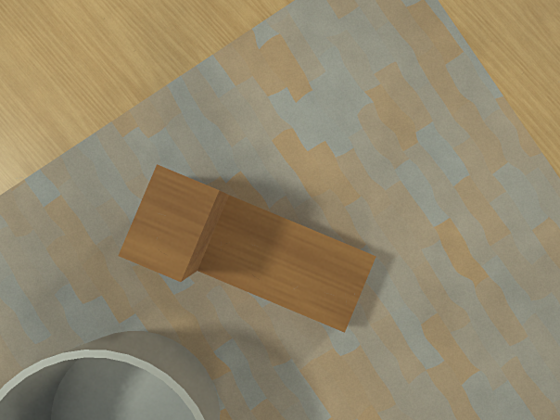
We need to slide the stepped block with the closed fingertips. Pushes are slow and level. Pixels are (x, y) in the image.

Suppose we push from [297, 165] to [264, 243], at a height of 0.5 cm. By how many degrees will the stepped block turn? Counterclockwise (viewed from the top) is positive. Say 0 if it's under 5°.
-26
